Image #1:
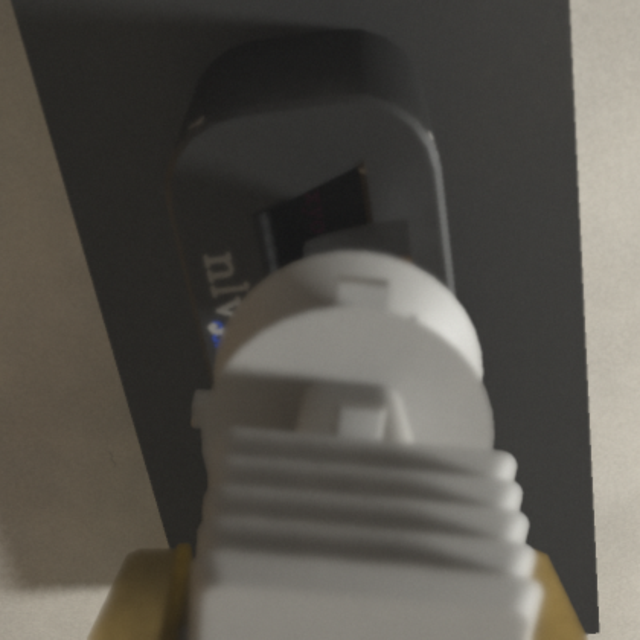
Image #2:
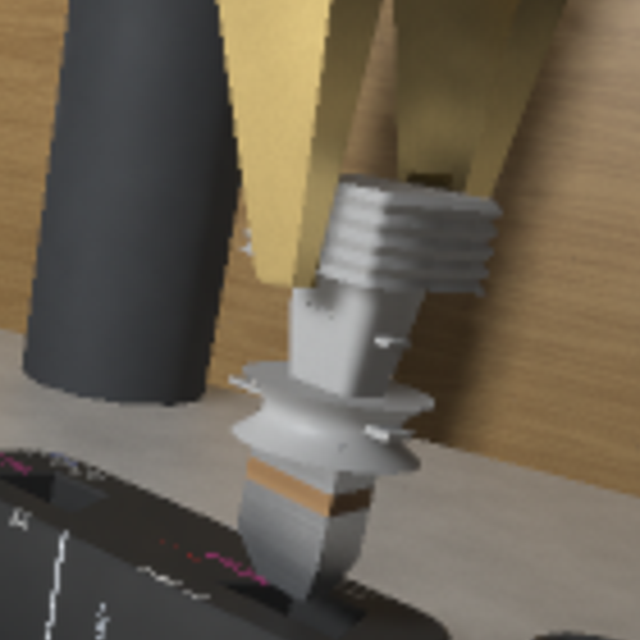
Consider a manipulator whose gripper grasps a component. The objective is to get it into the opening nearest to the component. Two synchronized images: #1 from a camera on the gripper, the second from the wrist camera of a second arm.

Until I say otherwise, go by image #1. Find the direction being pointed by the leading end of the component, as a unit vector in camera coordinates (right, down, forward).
[0.02, -0.45, 0.89]

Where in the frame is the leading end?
(348, 262)

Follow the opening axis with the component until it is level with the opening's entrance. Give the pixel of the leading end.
(348, 248)

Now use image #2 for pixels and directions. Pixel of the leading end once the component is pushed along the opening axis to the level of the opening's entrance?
(292, 608)

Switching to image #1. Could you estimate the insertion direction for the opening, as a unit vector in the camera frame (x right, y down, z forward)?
[0.01, -0.43, 0.90]

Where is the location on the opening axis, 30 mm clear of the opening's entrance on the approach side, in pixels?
(315, 410)

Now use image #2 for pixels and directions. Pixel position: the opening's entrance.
(302, 602)

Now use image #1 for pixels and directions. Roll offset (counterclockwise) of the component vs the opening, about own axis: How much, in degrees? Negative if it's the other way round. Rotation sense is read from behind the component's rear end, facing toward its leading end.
-14

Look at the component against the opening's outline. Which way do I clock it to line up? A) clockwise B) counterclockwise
B

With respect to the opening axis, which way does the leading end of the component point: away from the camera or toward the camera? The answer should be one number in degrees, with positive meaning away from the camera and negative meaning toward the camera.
-1

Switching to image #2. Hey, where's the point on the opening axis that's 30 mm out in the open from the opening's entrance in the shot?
(339, 421)

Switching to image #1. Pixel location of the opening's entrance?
(319, 260)

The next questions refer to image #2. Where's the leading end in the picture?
(296, 587)

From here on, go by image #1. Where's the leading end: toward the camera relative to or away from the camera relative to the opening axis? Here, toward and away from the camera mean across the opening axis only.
toward

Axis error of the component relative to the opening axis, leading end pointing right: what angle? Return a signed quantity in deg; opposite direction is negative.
1

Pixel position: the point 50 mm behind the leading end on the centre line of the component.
(345, 597)

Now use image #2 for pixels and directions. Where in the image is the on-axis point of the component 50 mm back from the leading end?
(359, 268)
